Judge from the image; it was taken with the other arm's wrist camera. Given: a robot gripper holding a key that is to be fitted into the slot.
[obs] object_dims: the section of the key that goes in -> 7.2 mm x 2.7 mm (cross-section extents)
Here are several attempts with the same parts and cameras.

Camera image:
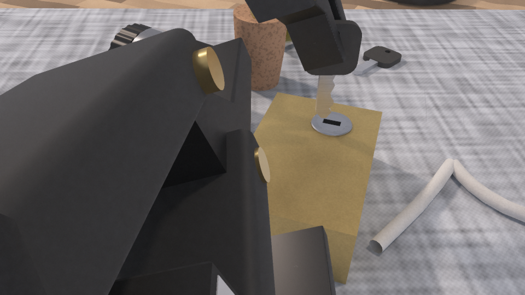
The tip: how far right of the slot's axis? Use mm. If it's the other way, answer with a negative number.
-4
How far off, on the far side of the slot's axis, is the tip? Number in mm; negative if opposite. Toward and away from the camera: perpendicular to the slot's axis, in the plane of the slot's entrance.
-5
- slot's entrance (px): (331, 122)
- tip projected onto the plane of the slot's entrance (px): (321, 127)

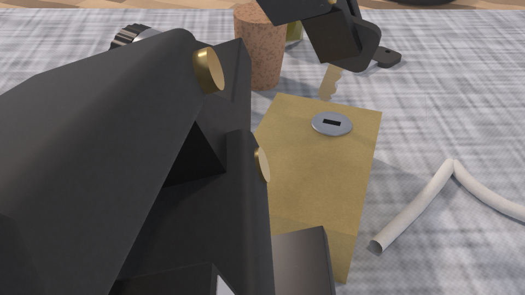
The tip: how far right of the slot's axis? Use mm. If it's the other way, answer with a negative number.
-5
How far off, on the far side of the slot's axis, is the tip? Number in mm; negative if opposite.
+2
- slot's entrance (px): (331, 122)
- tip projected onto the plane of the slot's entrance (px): (321, 118)

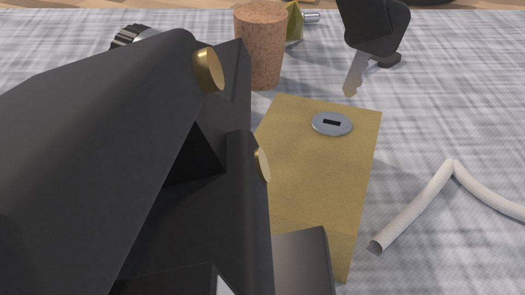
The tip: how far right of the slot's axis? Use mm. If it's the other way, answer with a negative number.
+5
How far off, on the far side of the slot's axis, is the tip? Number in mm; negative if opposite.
0
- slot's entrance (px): (331, 122)
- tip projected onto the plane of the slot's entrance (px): (343, 124)

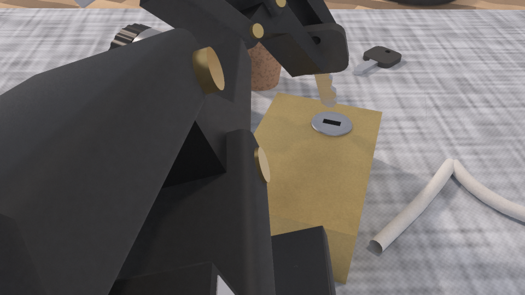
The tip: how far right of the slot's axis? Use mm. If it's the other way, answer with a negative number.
-1
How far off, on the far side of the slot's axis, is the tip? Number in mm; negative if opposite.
0
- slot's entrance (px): (331, 122)
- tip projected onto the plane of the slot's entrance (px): (328, 122)

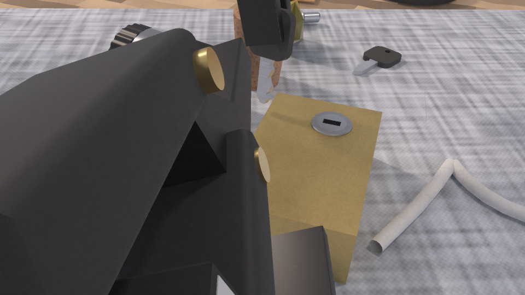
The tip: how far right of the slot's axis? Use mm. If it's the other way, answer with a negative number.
-31
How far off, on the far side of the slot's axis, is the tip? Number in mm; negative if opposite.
+7
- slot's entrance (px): (331, 122)
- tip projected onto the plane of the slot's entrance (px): (263, 108)

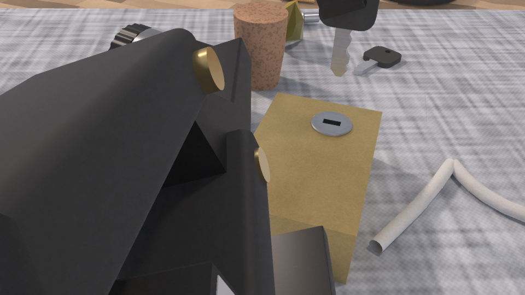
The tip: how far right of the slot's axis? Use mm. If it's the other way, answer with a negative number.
0
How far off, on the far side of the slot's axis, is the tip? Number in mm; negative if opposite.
0
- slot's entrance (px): (331, 122)
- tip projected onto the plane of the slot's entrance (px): (331, 122)

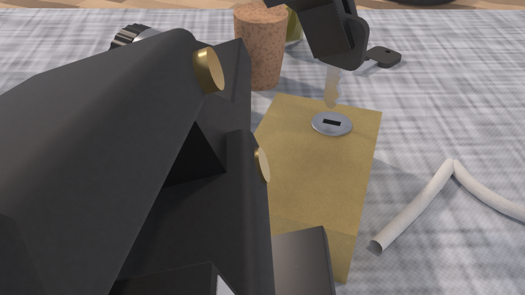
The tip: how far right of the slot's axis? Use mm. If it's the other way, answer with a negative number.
-1
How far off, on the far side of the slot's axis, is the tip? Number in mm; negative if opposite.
+2
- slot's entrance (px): (331, 122)
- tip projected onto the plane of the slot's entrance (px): (329, 119)

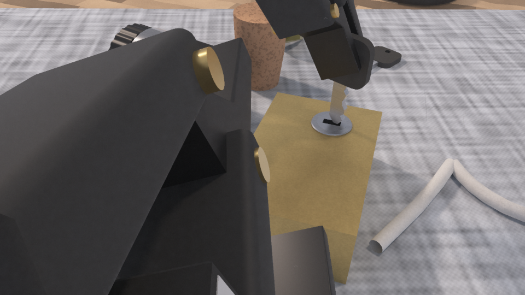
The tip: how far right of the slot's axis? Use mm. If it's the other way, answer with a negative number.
+2
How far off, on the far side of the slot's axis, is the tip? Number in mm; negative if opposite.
+1
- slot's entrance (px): (331, 122)
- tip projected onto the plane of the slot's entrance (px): (336, 122)
